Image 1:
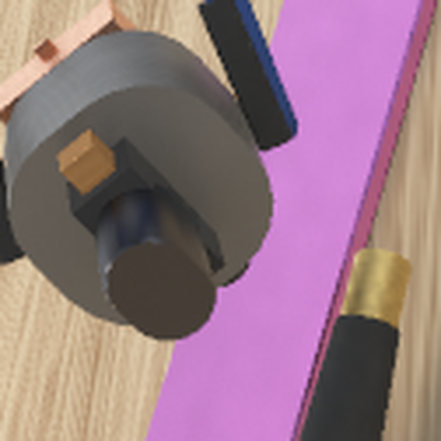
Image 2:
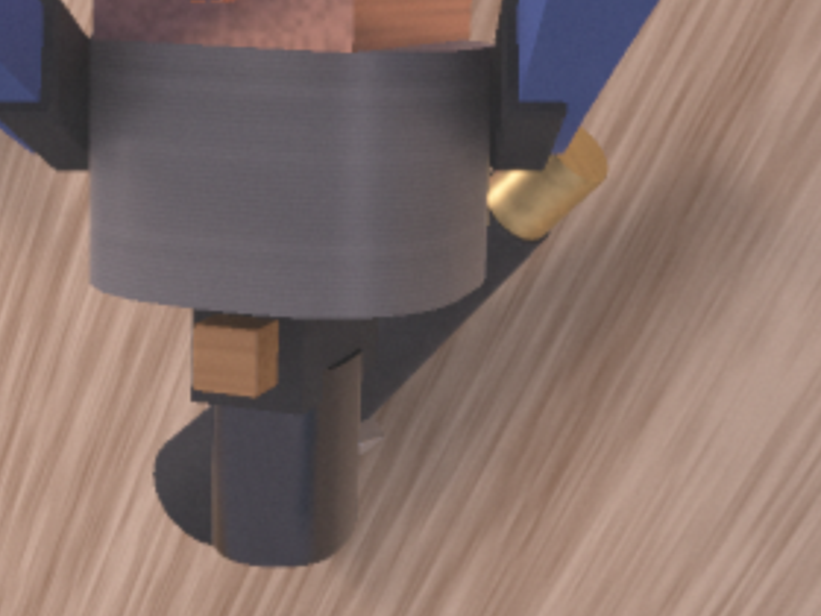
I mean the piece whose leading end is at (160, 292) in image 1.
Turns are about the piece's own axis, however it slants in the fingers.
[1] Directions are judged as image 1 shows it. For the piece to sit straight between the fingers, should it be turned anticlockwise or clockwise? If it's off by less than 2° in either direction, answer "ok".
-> Clockwise
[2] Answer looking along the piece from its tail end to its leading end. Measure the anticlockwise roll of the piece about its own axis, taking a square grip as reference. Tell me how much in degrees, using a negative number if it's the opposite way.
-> -17
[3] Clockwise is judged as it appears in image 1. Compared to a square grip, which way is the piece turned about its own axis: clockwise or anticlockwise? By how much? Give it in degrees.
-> 17° anticlockwise
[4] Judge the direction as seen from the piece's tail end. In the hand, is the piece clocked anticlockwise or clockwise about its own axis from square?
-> Clockwise
